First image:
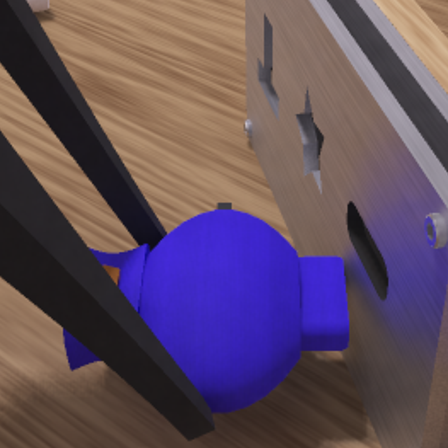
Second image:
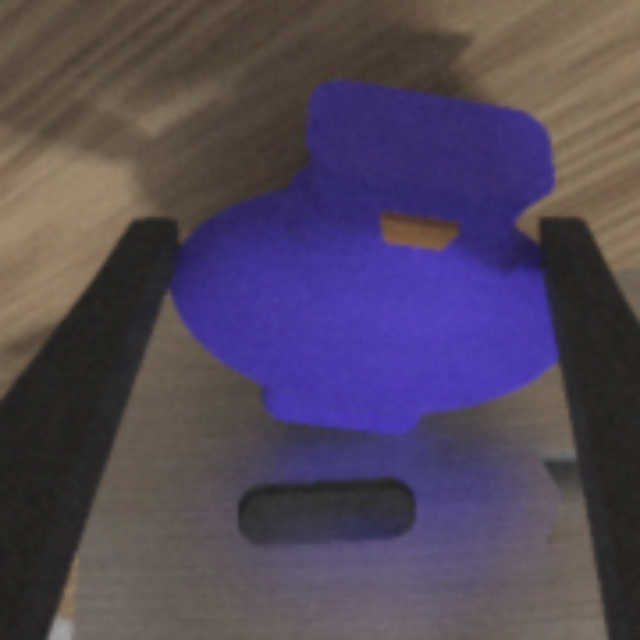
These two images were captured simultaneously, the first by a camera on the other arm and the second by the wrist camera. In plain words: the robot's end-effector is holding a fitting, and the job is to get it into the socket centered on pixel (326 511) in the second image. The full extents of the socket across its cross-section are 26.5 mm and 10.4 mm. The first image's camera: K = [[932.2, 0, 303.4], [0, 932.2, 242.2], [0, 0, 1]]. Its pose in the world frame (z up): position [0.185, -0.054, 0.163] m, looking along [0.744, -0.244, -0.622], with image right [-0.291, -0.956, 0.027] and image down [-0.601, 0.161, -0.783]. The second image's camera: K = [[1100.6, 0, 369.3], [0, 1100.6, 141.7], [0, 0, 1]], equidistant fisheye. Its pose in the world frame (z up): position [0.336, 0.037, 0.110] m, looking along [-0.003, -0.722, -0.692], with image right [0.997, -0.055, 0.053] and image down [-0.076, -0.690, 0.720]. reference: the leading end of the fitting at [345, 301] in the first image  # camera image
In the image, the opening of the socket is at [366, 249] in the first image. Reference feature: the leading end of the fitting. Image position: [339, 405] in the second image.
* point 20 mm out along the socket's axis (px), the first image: [273, 264]
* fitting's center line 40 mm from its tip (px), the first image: [163, 304]
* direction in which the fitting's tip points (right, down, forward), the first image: [1.00, -0.01, 0.04]
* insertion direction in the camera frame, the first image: [0.96, -0.15, 0.23]
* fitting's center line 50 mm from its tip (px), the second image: [415, 190]
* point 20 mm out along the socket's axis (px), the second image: [316, 449]
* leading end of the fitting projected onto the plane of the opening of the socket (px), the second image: [340, 414]
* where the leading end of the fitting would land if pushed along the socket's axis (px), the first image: [357, 299]
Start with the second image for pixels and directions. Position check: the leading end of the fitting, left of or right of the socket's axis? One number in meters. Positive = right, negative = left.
0.0041
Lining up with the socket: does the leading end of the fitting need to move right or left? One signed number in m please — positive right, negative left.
-0.0041
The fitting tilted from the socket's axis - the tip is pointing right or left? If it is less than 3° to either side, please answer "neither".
left
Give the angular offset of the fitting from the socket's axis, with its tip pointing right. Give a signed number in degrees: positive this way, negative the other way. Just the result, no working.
-13
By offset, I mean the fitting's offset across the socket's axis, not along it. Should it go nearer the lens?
Yes
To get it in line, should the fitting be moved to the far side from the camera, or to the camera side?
To the camera side, 16.3 mm.
